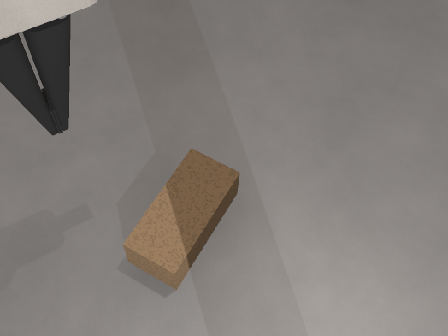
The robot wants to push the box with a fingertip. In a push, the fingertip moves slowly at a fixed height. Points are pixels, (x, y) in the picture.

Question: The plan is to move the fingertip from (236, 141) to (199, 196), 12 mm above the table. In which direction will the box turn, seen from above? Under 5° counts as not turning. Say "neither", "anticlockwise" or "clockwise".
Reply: neither
